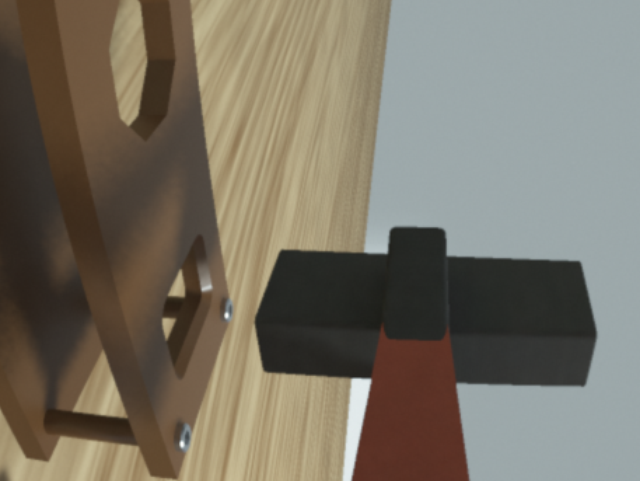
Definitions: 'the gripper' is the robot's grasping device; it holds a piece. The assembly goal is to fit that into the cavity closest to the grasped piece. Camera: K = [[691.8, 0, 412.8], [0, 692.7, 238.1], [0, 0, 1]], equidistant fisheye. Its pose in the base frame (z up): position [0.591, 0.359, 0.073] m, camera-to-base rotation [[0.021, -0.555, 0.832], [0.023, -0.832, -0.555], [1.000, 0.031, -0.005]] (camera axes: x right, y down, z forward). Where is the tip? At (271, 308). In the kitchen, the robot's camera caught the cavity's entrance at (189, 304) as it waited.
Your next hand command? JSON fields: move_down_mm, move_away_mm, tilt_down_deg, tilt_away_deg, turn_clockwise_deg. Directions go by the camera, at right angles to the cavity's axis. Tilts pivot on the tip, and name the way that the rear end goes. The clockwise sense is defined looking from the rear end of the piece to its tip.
{"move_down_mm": 0.0, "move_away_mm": -1.5, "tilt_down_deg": -1, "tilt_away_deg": 2, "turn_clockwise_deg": 0}
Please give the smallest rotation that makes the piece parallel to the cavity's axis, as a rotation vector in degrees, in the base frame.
[1, 2, 0]
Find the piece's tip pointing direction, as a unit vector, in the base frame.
[0.04, -0.02, -1.00]
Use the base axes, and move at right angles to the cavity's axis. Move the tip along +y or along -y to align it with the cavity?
+y
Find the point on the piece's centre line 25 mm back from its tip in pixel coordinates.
(409, 315)
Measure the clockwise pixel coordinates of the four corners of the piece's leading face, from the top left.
(280, 245), (287, 299), (263, 376), (252, 320)
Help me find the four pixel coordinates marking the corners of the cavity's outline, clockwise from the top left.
(200, 238), (210, 296), (180, 375), (164, 315)
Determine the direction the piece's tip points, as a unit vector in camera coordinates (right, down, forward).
[-1.00, -0.04, 0.04]
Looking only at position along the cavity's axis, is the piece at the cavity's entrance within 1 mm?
No
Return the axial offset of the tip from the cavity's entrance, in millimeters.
15.2
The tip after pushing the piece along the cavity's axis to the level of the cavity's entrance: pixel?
(192, 304)
